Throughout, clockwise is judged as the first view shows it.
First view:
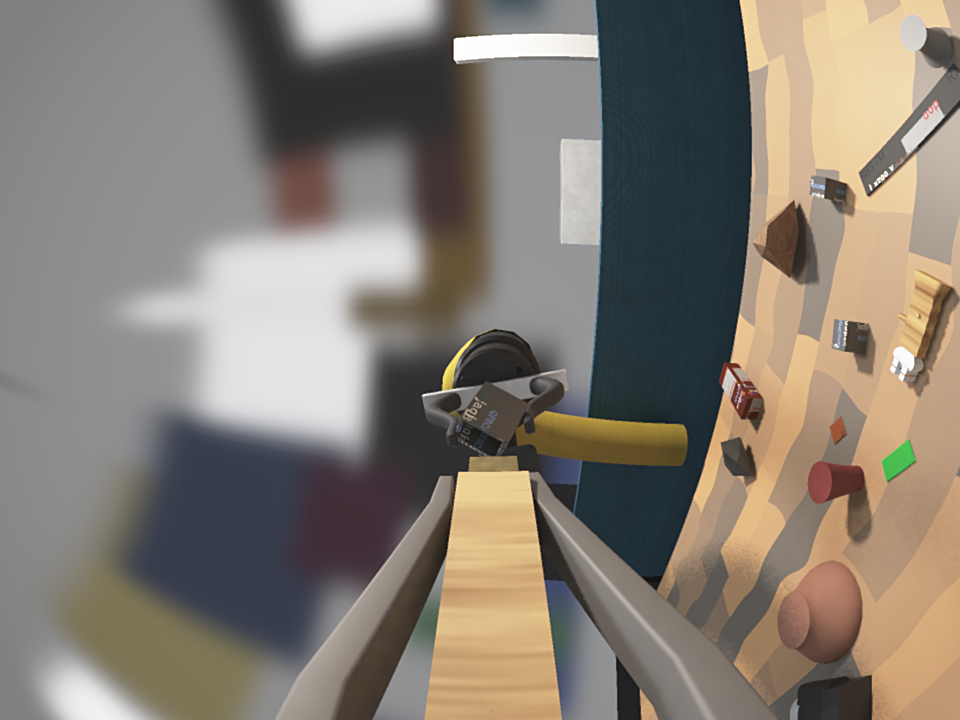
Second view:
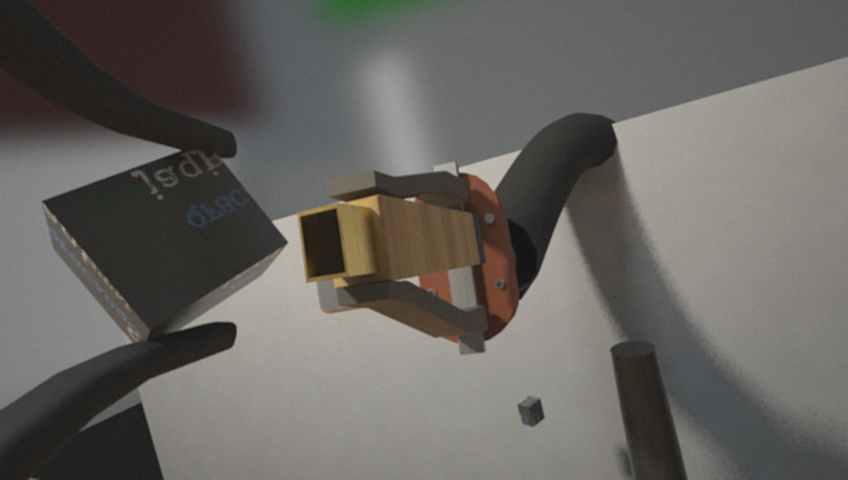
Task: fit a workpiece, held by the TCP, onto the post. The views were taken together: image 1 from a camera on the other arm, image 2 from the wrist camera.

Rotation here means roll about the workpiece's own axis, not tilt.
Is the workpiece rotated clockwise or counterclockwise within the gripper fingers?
clockwise

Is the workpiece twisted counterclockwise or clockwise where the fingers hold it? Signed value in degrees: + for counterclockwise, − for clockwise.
-26
